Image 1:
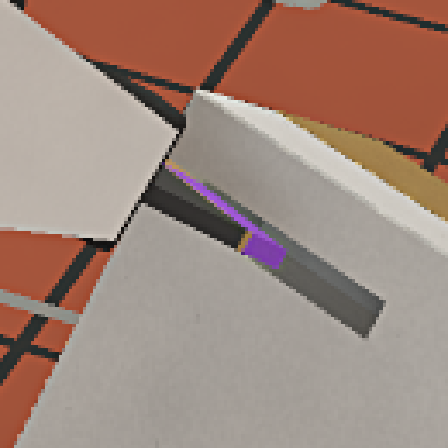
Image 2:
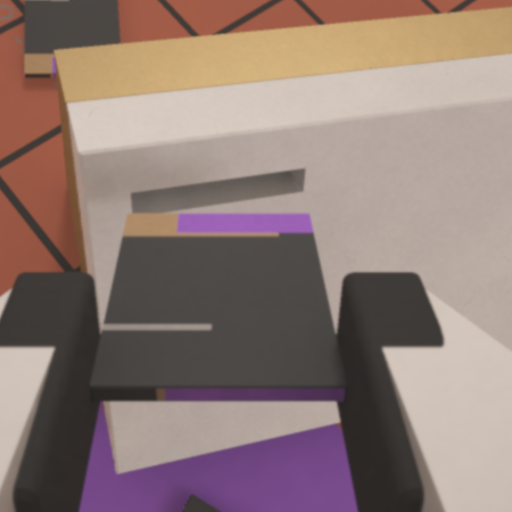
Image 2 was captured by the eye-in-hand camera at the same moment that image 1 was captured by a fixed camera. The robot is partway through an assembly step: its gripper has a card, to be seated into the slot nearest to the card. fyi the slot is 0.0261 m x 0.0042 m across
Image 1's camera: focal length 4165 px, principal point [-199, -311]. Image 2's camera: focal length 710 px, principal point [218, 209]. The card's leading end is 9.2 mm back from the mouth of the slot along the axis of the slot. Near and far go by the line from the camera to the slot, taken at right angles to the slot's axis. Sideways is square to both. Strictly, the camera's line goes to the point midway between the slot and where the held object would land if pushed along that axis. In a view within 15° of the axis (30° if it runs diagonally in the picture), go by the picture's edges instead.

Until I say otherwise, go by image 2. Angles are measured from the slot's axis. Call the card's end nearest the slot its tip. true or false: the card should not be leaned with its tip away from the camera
true

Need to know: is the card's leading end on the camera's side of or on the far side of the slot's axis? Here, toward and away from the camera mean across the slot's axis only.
Camera's side

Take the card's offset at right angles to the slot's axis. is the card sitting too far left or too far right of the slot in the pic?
too far left

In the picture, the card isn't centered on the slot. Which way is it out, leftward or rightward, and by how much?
Leftward, 2 mm

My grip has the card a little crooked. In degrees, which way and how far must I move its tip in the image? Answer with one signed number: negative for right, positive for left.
13°

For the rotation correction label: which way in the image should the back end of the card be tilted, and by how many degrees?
Right, 13°

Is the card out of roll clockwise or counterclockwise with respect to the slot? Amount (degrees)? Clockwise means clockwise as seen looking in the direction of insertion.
0 degrees
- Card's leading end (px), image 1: [220, 211]
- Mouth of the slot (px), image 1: [283, 258]
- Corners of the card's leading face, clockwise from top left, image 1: [166, 156], [288, 251], [277, 270], [155, 173]
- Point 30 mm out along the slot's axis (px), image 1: [104, 212]
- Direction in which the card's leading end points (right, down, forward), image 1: [0.75, 0.42, 0.51]
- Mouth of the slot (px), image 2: [220, 192]
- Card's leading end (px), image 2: [218, 219]
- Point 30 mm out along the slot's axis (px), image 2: [293, 336]
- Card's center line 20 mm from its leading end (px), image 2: [218, 314]
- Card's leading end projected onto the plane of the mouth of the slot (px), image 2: [201, 182]
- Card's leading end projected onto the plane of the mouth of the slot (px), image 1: [273, 225]
